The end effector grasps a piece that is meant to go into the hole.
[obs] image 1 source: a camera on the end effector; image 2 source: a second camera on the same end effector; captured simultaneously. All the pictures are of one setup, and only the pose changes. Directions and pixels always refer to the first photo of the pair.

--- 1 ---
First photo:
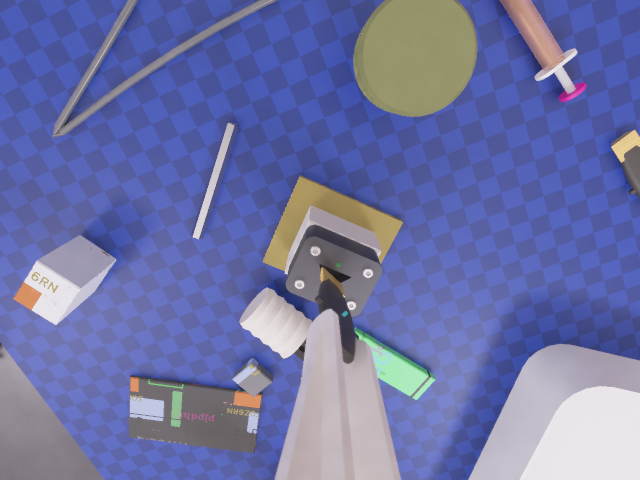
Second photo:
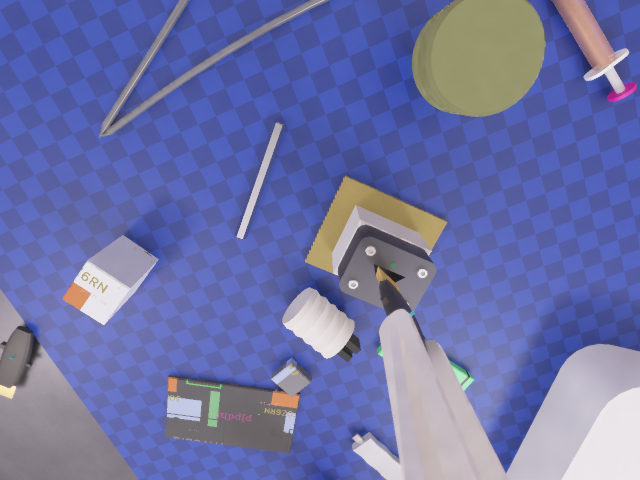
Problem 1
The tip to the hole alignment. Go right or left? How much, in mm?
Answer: Right, 1.6 mm
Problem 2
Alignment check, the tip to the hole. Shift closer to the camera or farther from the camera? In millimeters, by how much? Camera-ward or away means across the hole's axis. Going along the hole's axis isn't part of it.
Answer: Farther, 0.8 mm
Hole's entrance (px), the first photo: [333, 275]
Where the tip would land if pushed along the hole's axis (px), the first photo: [329, 273]
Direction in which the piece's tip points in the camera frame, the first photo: [-0.06, -0.38, 0.92]

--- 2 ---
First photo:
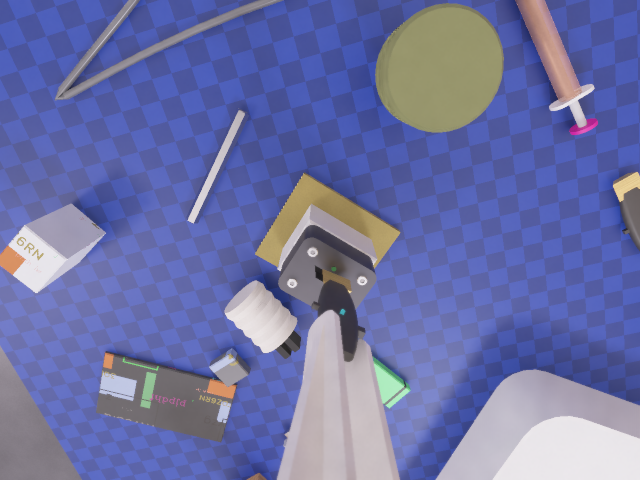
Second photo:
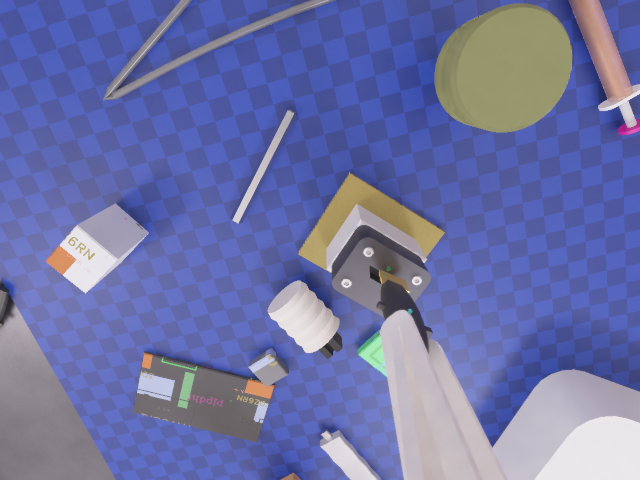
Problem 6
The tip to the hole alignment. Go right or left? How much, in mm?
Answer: Left, 3.1 mm
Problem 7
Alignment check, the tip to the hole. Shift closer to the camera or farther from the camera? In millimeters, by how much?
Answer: Farther, 1.6 mm
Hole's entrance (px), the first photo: [327, 278]
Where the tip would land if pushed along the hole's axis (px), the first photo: [334, 274]
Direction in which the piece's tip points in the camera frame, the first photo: [0.00, -0.38, 0.92]

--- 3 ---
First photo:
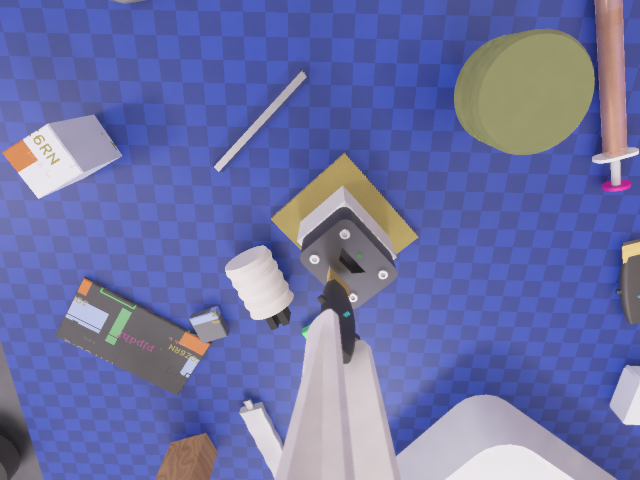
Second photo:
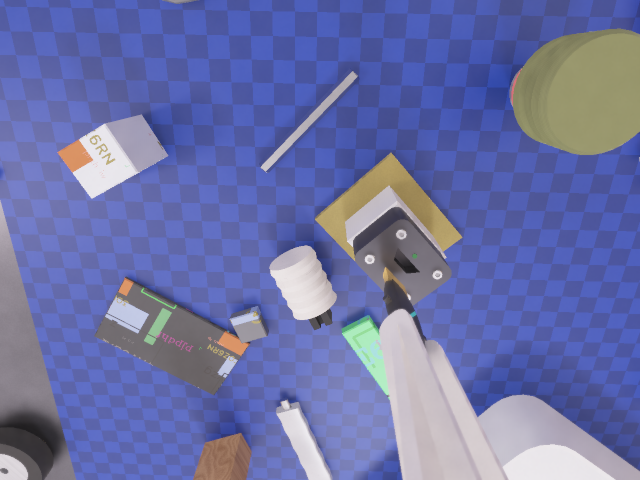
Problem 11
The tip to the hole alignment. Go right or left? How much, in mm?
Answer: Right, 5.9 mm
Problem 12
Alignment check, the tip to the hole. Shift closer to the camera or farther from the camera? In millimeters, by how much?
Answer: Closer, 4.6 mm
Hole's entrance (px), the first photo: [349, 263]
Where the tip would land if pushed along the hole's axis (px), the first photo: [336, 274]
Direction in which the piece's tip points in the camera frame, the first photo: [0.02, -0.37, 0.93]

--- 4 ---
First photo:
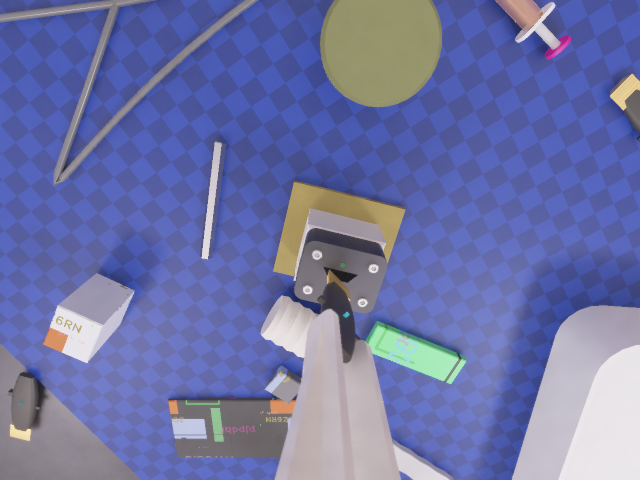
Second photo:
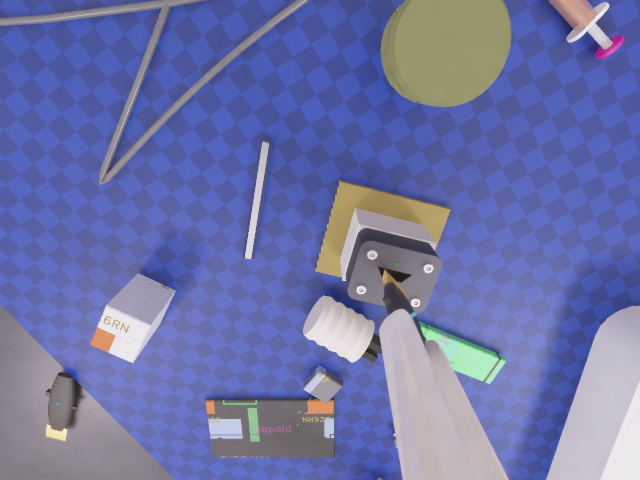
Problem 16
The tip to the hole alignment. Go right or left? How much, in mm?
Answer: Right, 1.4 mm
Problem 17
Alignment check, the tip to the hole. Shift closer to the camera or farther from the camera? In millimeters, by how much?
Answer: Closer, 0.7 mm
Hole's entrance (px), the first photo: [339, 275]
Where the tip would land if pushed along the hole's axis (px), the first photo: [336, 277]
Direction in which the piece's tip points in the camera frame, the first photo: [0.02, -0.34, 0.94]

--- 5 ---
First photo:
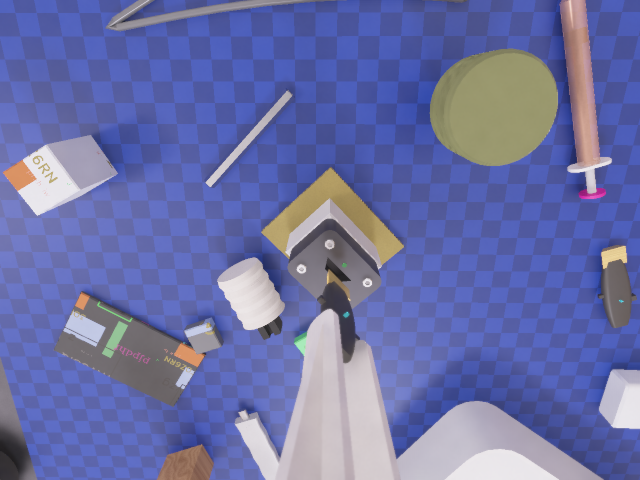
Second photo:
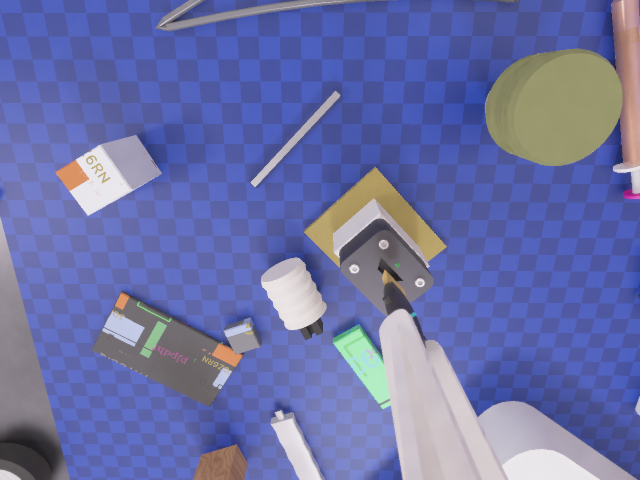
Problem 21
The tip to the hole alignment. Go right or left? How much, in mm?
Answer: 0.0 mm
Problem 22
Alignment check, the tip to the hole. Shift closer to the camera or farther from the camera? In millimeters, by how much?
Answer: 0.0 mm
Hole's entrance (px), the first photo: [335, 272]
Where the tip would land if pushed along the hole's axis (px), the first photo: [335, 272]
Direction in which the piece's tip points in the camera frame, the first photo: [0.02, -0.34, 0.94]
